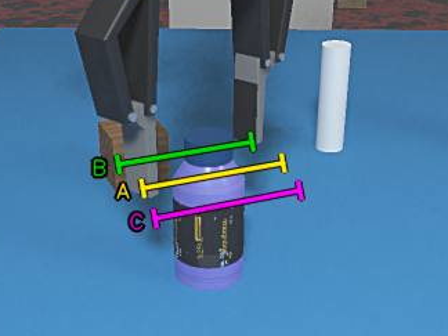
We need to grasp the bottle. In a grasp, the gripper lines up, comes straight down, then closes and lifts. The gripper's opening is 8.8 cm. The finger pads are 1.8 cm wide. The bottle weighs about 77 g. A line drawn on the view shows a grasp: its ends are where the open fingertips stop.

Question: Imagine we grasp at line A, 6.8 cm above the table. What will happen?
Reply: It's held firmly, and lifts cleanly.
